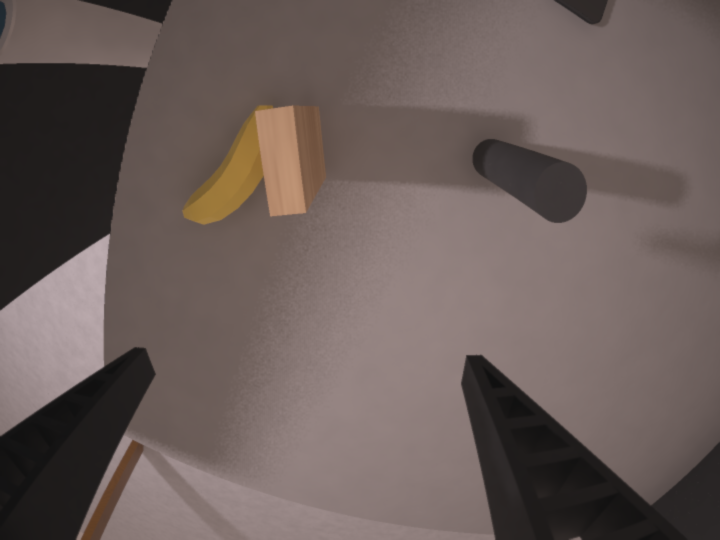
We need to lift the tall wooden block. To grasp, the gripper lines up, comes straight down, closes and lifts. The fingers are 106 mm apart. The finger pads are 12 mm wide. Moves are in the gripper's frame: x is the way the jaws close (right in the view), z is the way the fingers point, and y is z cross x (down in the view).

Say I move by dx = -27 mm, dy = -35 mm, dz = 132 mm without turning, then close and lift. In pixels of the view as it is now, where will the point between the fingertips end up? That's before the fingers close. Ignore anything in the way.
(284, 178)

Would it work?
Yes
